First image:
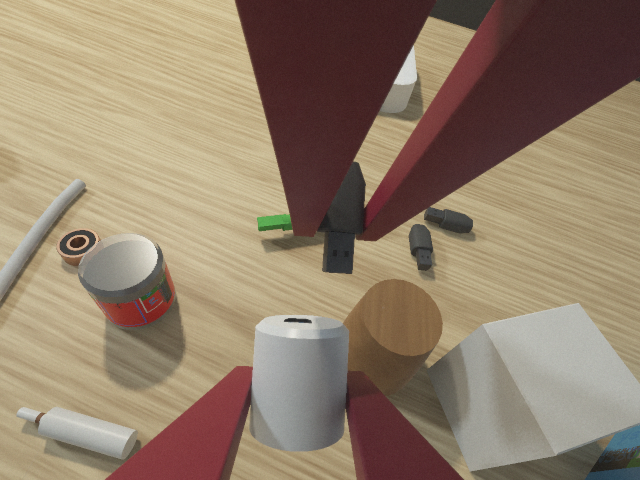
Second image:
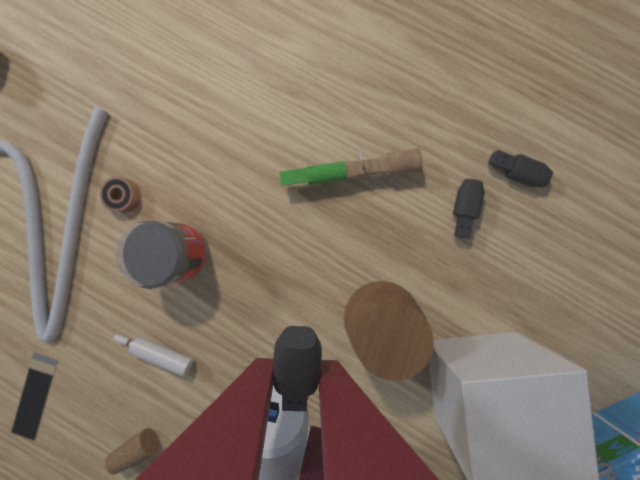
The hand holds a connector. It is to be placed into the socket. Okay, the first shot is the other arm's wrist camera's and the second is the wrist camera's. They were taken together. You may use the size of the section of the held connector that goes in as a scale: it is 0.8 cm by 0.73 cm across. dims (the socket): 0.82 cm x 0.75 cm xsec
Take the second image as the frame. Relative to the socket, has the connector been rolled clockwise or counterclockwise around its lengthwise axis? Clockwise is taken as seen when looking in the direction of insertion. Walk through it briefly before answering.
Across its tip, its midline runs from (282, 400) to (306, 401)
Matched to the socket, that would run from (283, 398) to (306, 403)
So it's rolled about 13° counterclockwise
=> Counterclockwise

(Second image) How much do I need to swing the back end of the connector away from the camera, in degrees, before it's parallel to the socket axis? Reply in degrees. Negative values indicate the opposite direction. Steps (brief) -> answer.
If it were straight, the connector would be seen about 30° from end-on
It's seen about 29° from end-on
Its back end leans 30 - 29 = 1° closer to the camera, so its tip points farther from the camera
=> 1

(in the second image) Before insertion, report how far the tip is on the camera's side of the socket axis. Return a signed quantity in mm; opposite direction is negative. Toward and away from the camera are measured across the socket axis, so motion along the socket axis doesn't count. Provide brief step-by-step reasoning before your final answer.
The second image: tip at (294, 400), socket at (268, 410)
The first image: tip at (335, 272), socket at (298, 320)
Let g be the gap along the axis, d the offset away from the second image's camera, and s the offset to the right in the second image
s ≈ 9.2 mm
In the second image it looks 2.0 mm out along the axis: 0.48 g + 0.87 d - 0.06 s = 2.0
In the first image it looks 14.3 mm out along the axis: 0.99 g + 0.16 d + 0.05 s = 14.3
Solving: g = 14.8 mm, d = -5.2 mm
=> 5.2
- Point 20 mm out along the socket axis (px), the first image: (301, 254)
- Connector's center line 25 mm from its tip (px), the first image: (341, 189)
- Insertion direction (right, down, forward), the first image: [-0.06, 1.00, -0.06]
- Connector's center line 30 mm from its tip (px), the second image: (298, 343)
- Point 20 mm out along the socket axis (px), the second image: (267, 378)
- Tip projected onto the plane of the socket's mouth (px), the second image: (293, 423)
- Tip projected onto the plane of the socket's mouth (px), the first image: (332, 323)
